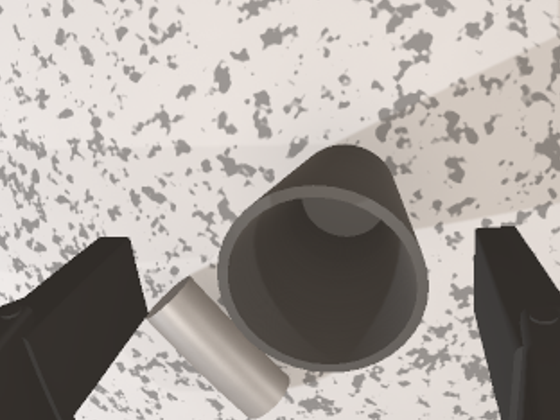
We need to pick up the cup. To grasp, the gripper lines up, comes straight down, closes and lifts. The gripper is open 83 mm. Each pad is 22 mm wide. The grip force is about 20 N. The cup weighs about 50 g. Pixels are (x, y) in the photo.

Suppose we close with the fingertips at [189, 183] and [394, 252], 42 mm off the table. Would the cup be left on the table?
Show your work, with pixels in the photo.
Way in: a finger hits the cup at [422, 317].
Answer: Yes.
